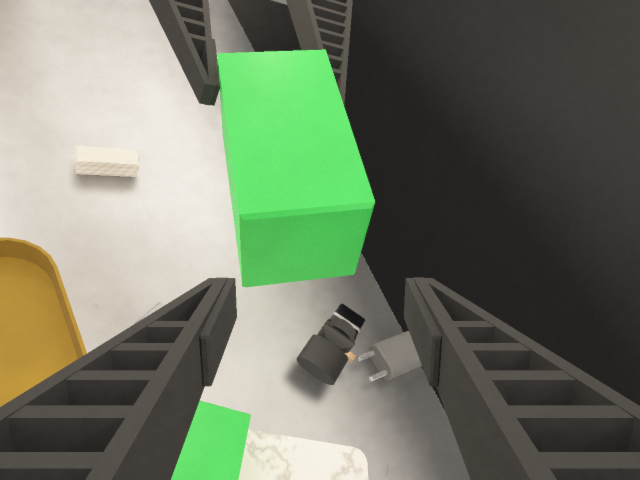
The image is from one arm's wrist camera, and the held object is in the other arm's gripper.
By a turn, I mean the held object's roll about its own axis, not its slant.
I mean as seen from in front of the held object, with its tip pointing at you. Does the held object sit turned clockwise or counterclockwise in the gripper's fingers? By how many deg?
17 degrees counterclockwise
